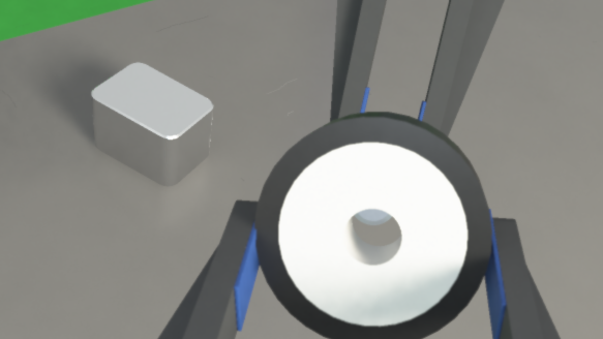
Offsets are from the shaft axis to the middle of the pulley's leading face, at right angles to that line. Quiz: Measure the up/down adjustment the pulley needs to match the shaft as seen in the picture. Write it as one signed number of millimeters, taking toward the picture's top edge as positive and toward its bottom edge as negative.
+3 mm
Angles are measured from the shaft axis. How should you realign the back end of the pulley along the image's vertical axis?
Tilt it up
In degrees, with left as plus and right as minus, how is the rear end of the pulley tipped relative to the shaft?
+4°
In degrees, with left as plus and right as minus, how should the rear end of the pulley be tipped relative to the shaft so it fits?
-4°
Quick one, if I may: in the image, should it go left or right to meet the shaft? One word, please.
left
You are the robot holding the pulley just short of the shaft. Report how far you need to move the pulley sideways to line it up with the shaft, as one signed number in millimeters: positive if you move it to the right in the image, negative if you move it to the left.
-1 mm
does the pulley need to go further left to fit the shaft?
yes
